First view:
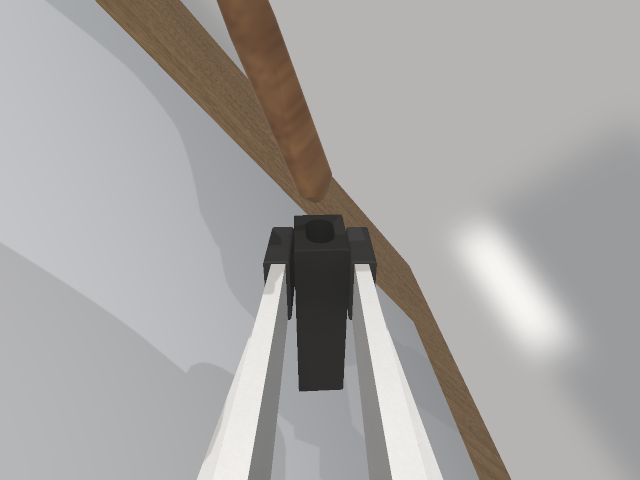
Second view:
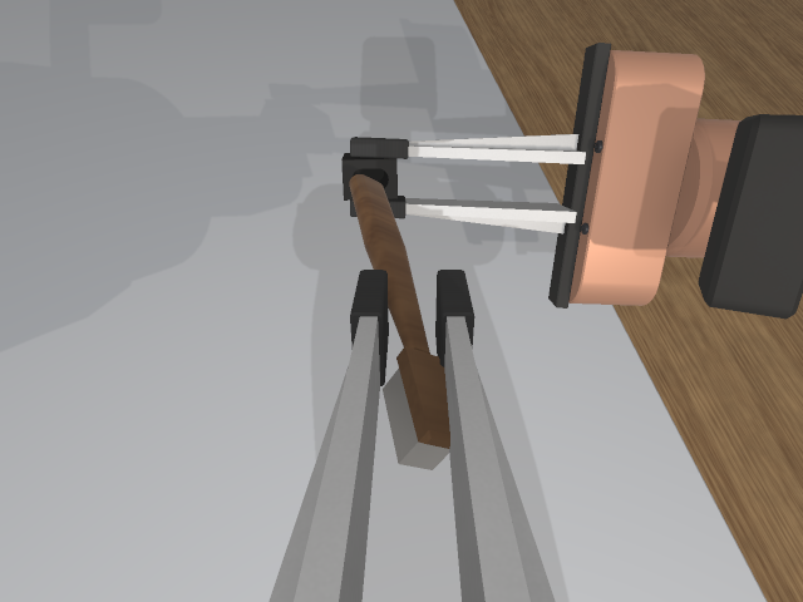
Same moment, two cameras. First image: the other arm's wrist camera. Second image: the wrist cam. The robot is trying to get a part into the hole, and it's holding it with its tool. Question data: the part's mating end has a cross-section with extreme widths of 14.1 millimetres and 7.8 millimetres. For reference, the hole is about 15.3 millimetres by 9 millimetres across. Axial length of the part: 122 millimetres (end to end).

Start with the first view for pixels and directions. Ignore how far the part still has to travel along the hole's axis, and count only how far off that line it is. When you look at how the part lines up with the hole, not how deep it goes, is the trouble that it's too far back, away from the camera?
Yes
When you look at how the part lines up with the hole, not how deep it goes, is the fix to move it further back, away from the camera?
No
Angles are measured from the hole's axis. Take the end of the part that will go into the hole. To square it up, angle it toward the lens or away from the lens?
Toward the lens
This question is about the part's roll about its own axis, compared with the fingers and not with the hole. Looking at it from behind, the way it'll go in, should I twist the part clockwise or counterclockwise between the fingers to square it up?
counterclockwise
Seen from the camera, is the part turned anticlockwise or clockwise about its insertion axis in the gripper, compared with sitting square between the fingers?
Clockwise
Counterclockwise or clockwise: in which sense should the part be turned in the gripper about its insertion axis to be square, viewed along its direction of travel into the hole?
Counterclockwise
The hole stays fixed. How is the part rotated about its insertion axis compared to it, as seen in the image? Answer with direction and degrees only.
clockwise 30 degrees
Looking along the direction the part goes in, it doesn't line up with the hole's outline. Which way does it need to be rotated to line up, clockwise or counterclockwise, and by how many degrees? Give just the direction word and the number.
counterclockwise 30
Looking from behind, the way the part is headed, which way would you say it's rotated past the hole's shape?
Clockwise.
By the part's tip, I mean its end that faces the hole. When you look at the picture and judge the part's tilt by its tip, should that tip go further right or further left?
The tip should go further left.
